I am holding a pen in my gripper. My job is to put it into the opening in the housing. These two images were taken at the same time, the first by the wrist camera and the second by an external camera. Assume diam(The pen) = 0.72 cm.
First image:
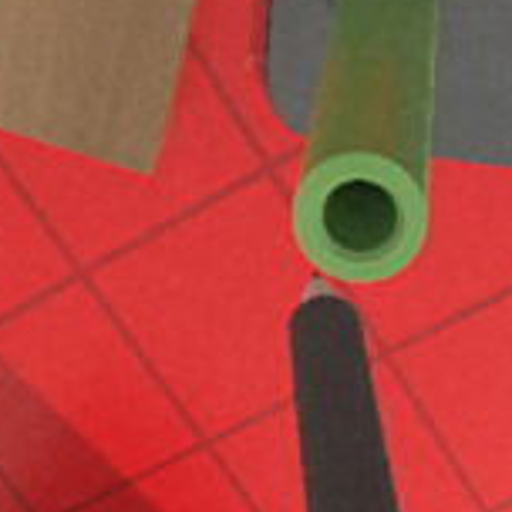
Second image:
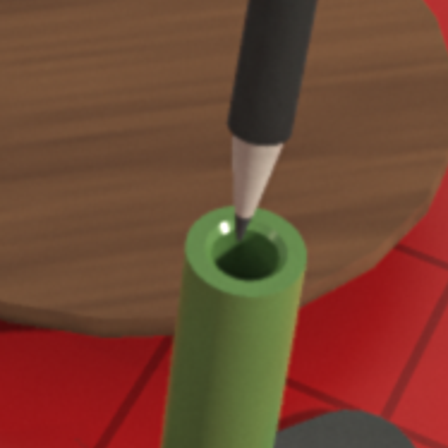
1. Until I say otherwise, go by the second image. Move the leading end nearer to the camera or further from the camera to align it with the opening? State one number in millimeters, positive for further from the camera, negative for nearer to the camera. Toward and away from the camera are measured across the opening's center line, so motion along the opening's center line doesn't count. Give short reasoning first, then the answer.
The second image: leading end at (238, 239), opening at (246, 250)
The first image: leading end at (316, 274), opening at (359, 219)
Let g be the gap along the axis, d the offset away from the second image's camera, and s the offset to the right in the second image
s ≈ -1.0 mm
In the second image it looks 1.1 mm out along the axis: 0.68 g + 0.73 d = 1.1
In the first image it looks 6.0 mm out along the axis: 0.4 g - 0.75 d + 0.52 s = 6.0
Solving: g = 7.0 mm, d = -5.0 mm
=> 5.0
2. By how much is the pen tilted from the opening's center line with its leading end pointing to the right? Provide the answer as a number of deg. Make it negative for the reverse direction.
-2
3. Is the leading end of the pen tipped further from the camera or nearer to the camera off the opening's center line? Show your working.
Leading end at (238, 239)
20 mm back along its center line: (265, 93)
If it were straight, that would be at (257, 111)
The difference has a component of 20.5 px further from the camera
At about 6.38 px/mm, that's 20.5 / 6.38 = 3.2 mm
Its tail end leans asin(3.2 / 20) = 9° that way, so its leading end points nearer to the camera
=> Nearer
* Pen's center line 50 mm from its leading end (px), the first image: (350, 497)
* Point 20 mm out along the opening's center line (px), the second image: (264, 127)
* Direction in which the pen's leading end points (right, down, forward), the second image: [-0.10, 0.86, 0.51]
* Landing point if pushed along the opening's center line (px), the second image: (232, 280)
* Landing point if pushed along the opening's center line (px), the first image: (321, 245)
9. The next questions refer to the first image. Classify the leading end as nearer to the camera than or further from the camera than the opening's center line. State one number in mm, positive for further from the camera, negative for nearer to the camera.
3.6
